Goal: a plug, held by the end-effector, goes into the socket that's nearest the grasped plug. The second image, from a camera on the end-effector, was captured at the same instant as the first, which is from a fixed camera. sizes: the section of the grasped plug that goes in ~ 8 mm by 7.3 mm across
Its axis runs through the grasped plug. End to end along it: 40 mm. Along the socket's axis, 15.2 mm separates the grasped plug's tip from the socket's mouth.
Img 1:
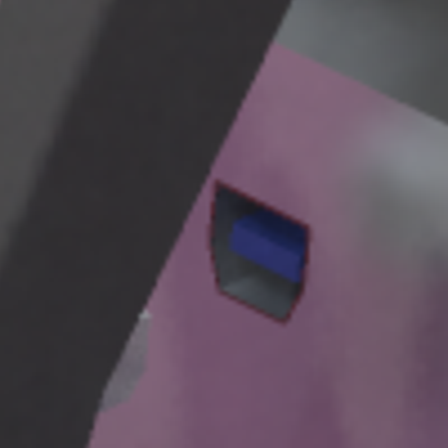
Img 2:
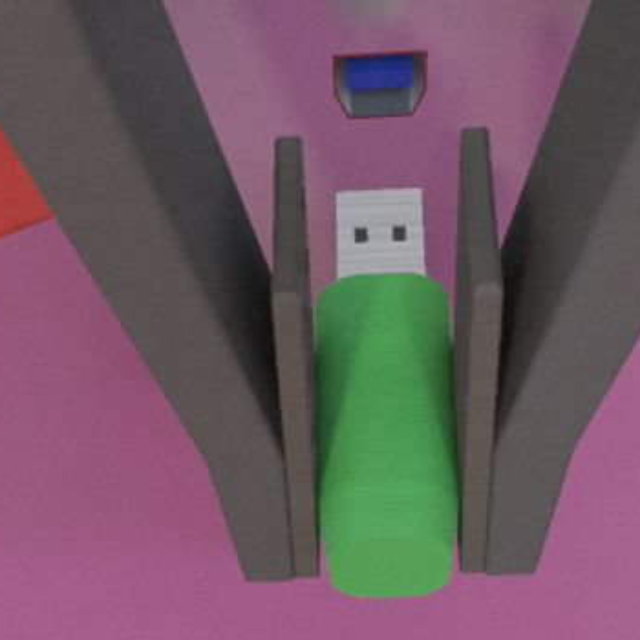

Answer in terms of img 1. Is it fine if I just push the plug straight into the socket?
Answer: No. Shift the plug 1.0 mm up in the image and 1.5 mm towards the camera. Then push it straight in.

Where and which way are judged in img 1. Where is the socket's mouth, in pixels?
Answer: (257, 255)

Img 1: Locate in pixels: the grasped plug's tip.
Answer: (106, 337)

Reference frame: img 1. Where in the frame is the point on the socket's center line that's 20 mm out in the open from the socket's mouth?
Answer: (67, 339)

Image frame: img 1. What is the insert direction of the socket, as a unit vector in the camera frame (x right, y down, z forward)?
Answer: [0.64, -0.37, 0.67]

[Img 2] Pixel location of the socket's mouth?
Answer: (380, 85)

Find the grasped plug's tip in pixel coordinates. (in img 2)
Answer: (378, 214)

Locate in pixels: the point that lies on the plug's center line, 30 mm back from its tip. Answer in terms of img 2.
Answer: (387, 474)

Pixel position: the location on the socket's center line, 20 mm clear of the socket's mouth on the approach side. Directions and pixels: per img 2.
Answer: (385, 240)

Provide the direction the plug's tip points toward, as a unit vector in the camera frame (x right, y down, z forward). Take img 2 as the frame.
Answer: [0.01, -0.89, 0.46]

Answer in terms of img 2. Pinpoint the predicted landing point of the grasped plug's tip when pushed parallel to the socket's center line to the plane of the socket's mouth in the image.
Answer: (375, 98)

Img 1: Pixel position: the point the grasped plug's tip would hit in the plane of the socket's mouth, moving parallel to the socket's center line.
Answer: (249, 274)

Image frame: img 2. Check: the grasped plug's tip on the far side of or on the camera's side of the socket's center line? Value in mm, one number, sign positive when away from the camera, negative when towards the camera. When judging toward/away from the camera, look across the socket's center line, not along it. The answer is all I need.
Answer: +1.7
